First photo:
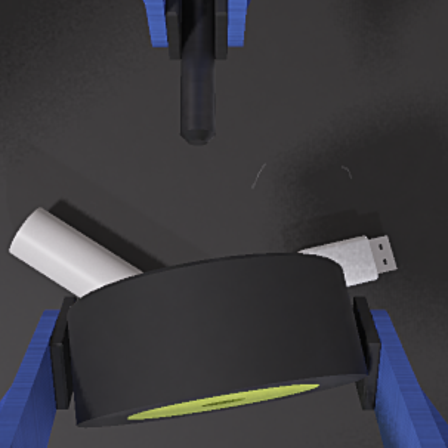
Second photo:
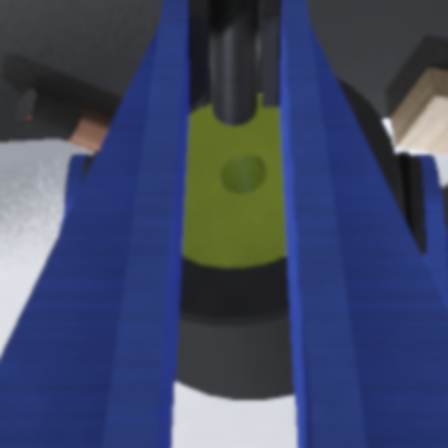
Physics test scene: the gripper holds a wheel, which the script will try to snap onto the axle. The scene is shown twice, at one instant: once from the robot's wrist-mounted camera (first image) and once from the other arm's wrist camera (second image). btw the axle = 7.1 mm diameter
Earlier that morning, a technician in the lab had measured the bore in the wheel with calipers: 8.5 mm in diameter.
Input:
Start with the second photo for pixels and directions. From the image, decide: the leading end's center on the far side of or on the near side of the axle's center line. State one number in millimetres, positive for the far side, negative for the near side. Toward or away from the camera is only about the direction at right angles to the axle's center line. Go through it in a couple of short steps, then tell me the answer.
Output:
The second photo: leading end at [243, 173], axle at [234, 113]
The first photo: leading end at [206, 292], axle at [197, 142]
Let g be the gap along the axis, d the offset away from the second photo's camera, and s the offset to the right in the second photo
s ≈ 1.5 mm
In the second photo it looks 9.9 mm out along the axis: 0.59 g - 0.8 d + 0.01 s = 9.9
In the first photo it looks 29.6 mm out along the axis: 0.95 g + 0.3 d - 0.01 s = 29.6
Solving: g = 28.4 mm, d = 8.6 mm
Answer: 8.6

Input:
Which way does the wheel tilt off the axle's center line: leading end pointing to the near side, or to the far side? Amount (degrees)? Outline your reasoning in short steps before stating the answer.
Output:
Leading end at [243, 173]
20 mm back along its center line: [260, 246]
If it were straight, that would be at [243, 237]
The difference has a component of 9.6 px to the near side
At about 5.17 px/mm, that's 9.6 / 5.17 = 1.9 mm
Its back end leans asin(1.9 / 20) = 5° that way, so its leading end points to the far side
Answer: far side, 5°

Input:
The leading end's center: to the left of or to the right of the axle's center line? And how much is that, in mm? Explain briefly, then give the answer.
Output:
Leading end at [243, 173], axle at [234, 113]
Gap along the axis ≈ 28.3 mm
Pushed straight on, it lands at [244, 67]
Its miss has a component of 9.6 px right
Scale that way ≈ 6.33 px/mm
Offset = 9.6 / 6.33 = 1.5 mm
Answer: right, 1.5 mm
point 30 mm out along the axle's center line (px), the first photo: [197, 296]
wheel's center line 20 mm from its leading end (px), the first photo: [223, 398]
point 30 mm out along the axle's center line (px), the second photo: [234, 225]
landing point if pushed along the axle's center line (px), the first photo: [206, 155]

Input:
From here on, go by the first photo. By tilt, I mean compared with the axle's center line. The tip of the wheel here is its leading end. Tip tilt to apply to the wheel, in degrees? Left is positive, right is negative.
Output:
-9°
